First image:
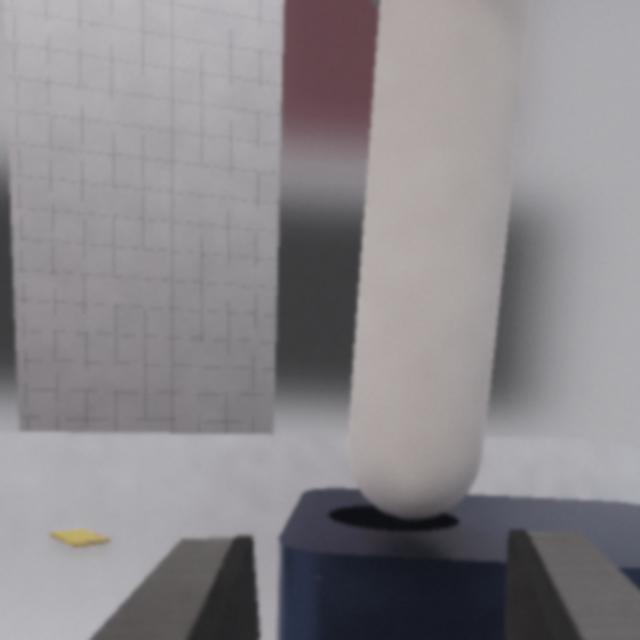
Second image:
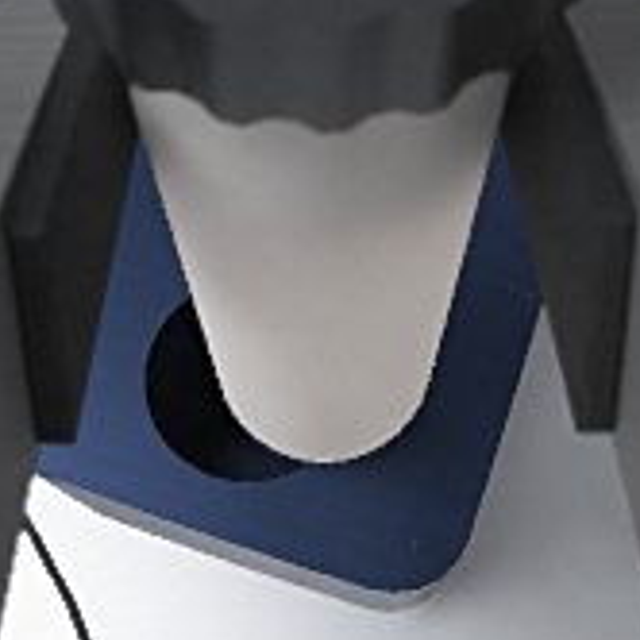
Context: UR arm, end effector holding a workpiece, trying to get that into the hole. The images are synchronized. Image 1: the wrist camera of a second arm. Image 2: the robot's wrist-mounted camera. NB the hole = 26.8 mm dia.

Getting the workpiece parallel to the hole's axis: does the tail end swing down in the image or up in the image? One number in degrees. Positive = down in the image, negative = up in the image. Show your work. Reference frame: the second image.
Lower end at x=324, y=379
50 mm back along its center line: x=322, y=264
If it were straight, that would be at x=308, y=277
The difference has a component of 13.1 px up in the image
At about 10.11 px/mm, that's 13.1 / 10.11 = 1.3 mm
Its tail end leans asin(1.3 / 50) = 1° that way, so its lower end points down in the image
Answer: 1
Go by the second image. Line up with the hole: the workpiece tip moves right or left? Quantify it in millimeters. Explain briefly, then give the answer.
Lower end at x=324, y=379, hole at x=247, y=379
Gap along the axis ≈ 2.2 mm
Pushed straight in, it lands at x=325, y=383
Its miss has a component of 77.4 px right
Scale that way ≈ 7.83 px/mm
Offset = 77.4 / 7.83 = 9.9 mm
Answer: left, 9.9 mm
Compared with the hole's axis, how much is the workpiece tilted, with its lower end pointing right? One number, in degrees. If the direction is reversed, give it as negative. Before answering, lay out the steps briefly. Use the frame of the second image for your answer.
Lower end at x=324, y=379
50 mm back along its center line: x=322, y=264
If it were straight, that would be at x=308, y=277
The difference has a component of 13.7 px right
At about 10.56 px/mm, that's 13.7 / 10.56 = 1.3 mm
Its tail end leans asin(1.3 / 50) = 1° that way, so its lower end points left
Answer: -1
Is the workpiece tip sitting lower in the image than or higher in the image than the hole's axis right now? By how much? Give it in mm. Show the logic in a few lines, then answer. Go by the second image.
Lower end at x=324, y=379, hole at x=247, y=379
Gap along the axis ≈ 2.2 mm
Pushed straight in, it lands at x=325, y=383
Its miss has a component of 3.5 px down in the image
Scale that way ≈ 7.59 px/mm
Offset = 3.5 / 7.59 = 0.5 mm
Answer: lower, 0.5 mm
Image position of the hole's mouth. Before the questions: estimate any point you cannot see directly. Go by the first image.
x=393, y=517
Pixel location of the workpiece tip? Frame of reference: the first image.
x=409, y=516
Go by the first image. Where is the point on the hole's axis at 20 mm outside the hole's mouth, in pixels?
x=398, y=418
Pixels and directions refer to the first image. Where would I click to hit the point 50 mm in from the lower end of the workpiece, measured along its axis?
x=433, y=243
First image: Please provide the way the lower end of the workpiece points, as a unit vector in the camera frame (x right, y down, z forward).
[-0.08, 0.97, 0.22]
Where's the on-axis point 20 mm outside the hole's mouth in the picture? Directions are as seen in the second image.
x=234, y=346
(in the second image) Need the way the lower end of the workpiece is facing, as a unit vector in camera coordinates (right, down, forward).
[0.01, 0.49, 0.87]
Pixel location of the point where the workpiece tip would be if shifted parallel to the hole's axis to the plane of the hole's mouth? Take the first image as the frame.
x=408, y=527
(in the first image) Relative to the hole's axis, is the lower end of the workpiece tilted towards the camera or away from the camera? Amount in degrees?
away, 1°
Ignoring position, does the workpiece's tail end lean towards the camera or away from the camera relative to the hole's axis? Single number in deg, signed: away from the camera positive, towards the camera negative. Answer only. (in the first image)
-1
